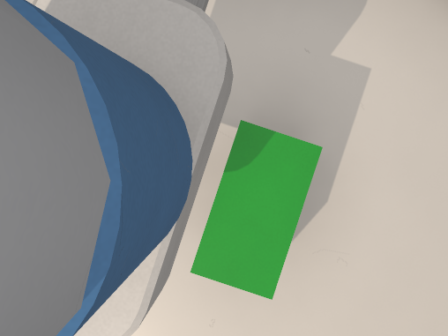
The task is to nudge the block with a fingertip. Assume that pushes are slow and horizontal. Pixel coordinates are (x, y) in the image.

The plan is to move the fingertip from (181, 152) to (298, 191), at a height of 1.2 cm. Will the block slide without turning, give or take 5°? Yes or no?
No
